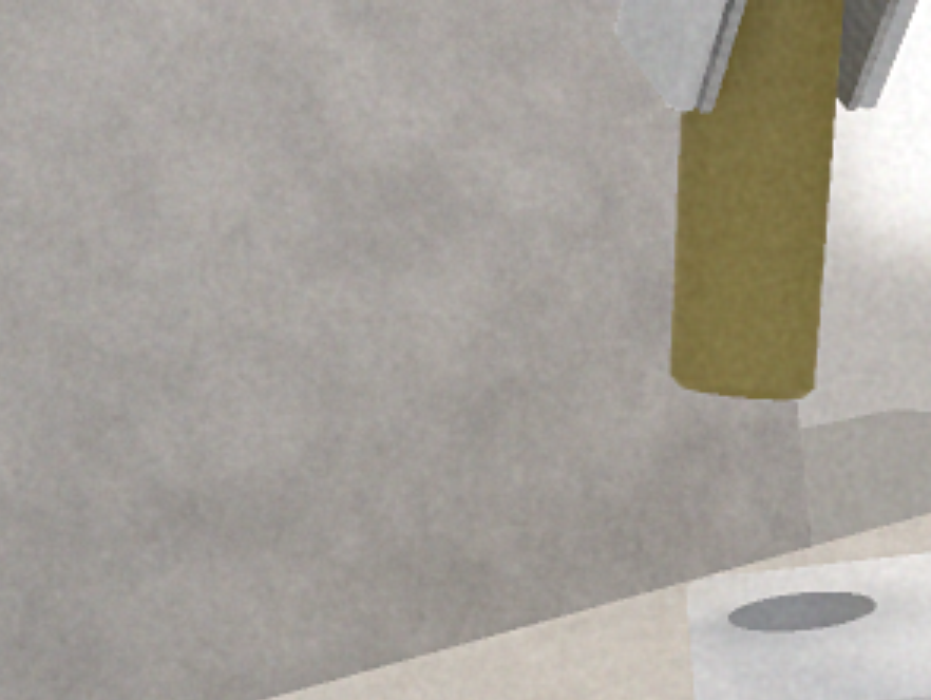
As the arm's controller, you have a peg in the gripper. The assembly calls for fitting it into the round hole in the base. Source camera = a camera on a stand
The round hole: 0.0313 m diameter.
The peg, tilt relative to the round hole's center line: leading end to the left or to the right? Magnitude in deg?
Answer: left, 10.2°
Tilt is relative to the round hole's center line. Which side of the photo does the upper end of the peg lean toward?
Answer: The right.
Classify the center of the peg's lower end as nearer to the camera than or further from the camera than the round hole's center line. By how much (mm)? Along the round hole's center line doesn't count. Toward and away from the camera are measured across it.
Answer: Can't tell exactly from this view: probably between 14.0 mm nearer and 3.0 mm nearer. I'd look again from closer, or from another side.
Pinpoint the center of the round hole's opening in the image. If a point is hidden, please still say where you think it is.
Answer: x=802, y=610
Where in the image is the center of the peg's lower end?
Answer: x=742, y=390
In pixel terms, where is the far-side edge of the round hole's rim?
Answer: x=799, y=593
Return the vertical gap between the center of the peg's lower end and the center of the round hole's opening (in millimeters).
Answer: 46.2 mm
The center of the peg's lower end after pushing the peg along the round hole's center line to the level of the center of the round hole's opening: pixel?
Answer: x=768, y=620
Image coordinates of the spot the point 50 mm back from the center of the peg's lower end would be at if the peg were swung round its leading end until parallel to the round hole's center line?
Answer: x=709, y=108
